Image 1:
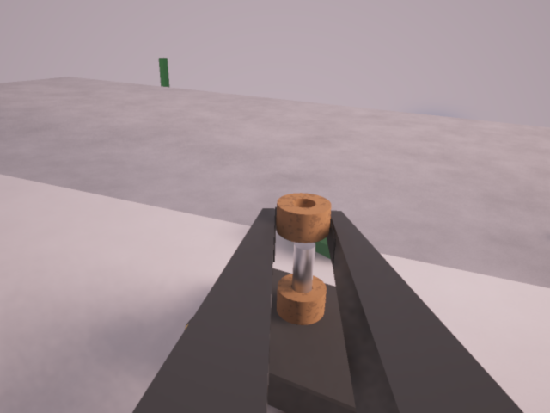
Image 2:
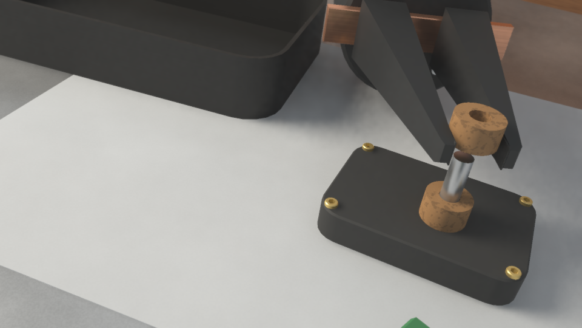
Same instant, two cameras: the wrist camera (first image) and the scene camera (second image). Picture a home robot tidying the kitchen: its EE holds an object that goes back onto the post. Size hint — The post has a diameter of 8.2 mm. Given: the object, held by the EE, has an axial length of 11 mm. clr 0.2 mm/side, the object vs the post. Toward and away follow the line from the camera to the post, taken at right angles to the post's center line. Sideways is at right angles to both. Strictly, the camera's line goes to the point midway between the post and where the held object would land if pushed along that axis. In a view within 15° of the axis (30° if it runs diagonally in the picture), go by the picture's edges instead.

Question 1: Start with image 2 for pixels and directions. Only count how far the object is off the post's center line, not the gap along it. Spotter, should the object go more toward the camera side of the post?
Yes
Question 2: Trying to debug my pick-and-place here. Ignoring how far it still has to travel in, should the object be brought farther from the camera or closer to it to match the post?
Closer
